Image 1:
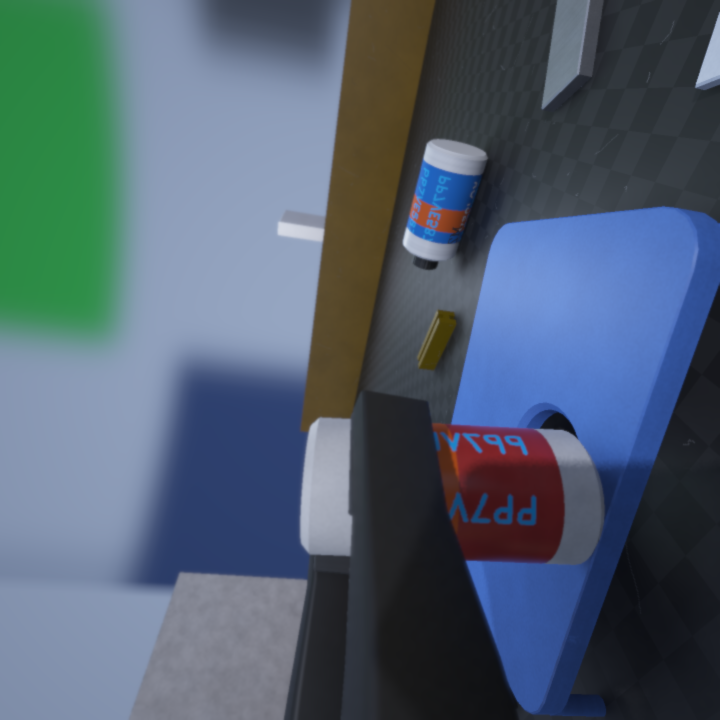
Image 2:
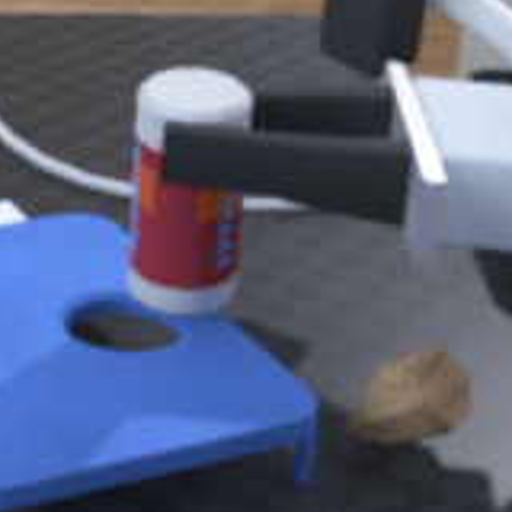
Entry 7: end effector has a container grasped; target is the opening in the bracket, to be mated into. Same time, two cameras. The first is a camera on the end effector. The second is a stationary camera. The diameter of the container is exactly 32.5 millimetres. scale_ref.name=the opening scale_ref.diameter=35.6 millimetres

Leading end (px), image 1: [569, 494]
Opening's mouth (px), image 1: [541, 466]
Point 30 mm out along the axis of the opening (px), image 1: [448, 457]
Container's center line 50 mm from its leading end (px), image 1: [376, 485]
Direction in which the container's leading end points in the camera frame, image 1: [1.00, 0.06, 0.04]
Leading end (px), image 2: [181, 290]
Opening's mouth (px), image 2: [124, 320]
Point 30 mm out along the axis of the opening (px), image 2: [130, 228]
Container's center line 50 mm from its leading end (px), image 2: [191, 144]
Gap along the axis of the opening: 4 mm
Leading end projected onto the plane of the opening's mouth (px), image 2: [180, 303]
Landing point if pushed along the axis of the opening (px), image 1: [585, 495]
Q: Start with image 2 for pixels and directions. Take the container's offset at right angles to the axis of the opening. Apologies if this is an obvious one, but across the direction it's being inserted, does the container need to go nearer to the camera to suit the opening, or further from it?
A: nearer
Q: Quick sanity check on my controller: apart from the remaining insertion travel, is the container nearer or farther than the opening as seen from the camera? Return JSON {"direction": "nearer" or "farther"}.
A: {"direction": "farther"}
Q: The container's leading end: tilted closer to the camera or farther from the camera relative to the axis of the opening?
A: Farther
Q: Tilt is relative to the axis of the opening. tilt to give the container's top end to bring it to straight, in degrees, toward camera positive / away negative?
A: -6.0°
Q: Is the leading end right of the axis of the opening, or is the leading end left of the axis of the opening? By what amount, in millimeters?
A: Right, 16 mm
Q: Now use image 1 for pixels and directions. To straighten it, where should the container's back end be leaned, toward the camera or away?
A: It should be leaned toward the camera.
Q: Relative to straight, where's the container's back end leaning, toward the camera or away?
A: It's leaning away from the camera.
